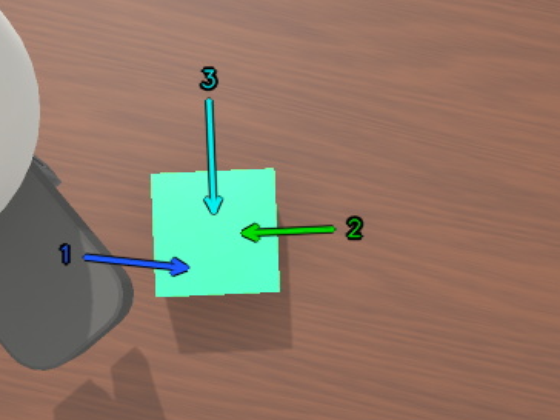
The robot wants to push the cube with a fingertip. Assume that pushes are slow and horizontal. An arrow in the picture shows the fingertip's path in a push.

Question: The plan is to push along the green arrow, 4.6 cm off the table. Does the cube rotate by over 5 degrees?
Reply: No
